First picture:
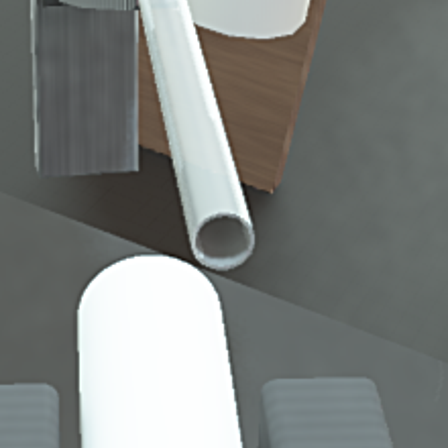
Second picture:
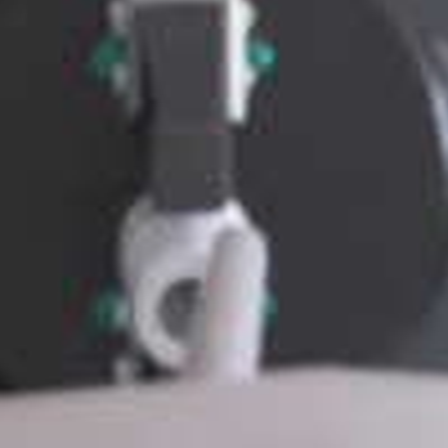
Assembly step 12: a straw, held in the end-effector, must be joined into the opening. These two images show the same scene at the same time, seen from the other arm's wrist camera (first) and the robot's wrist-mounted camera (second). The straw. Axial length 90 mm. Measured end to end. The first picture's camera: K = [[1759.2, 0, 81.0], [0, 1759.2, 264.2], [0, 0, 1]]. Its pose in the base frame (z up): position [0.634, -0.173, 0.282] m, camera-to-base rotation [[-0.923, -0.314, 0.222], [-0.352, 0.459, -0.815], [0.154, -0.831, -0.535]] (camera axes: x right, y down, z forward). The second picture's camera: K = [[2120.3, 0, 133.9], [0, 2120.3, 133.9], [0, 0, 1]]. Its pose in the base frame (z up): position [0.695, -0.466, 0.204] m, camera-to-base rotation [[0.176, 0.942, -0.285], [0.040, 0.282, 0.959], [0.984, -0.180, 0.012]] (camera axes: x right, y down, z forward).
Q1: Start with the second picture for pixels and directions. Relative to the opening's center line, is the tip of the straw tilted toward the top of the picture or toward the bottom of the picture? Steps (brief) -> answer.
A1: Tip at [236, 252]
30 mm back along its center line: [225, 322]
If it were straight, that would be at [252, 311]
The difference has a component of 11.0 px toward the bottom of the picture
At about 13.66 px/mm, that's 11.0 / 13.66 = 0.8 mm
Its tail end leans asin(0.8 / 30) = 2° that way, so its tip points toward the top of the picture
Answer: Up

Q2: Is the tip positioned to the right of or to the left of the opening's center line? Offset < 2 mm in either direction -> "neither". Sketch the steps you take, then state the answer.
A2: Tip at [236, 252], opening at [191, 311]
Gap along the axis ≈ 4.2 mm
Pushed straight in, it lands at [234, 245]
Its miss has a component of 42.6 px to the right
Scale that way ≈ 11.3 px/mm
Offset = 42.6 / 11.3 = 3.8 mm
Answer: Right

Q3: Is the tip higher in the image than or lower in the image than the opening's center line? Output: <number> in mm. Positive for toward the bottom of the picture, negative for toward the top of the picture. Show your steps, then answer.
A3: Tip at [236, 252], opening at [191, 311]
Gap along the axis ≈ 4.2 mm
Pushed straight in, it lands at [234, 245]
Its miss has a component of 65.9 px toward the top of the picture
Scale that way ≈ 11.18 px/mm
Offset = 65.9 / 11.18 = 5.9 mm
Answer: -5.9

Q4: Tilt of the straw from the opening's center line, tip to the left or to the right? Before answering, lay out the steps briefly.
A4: Tip at [236, 252]
30 mm back along its center line: [225, 322]
If it were straight, that would be at [252, 311]
The difference has a component of 26.8 px to the left
At about 13.82 px/mm, that's 26.8 / 13.82 = 1.9 mm
Its tail end leans asin(1.9 / 30) = 4° that way, so its tip points to the right
Answer: Right
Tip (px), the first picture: [223, 241]
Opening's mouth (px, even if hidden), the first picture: [149, 314]
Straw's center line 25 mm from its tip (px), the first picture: [191, 117]
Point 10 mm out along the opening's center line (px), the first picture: [143, 248]
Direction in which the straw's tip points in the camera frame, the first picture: [0.04, 0.45, -0.89]
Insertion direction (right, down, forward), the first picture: [0.01, 0.51, -0.86]
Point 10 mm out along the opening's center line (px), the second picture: [193, 331]
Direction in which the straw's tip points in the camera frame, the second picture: [0.07, -0.11, 0.99]
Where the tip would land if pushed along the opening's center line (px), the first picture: [227, 269]
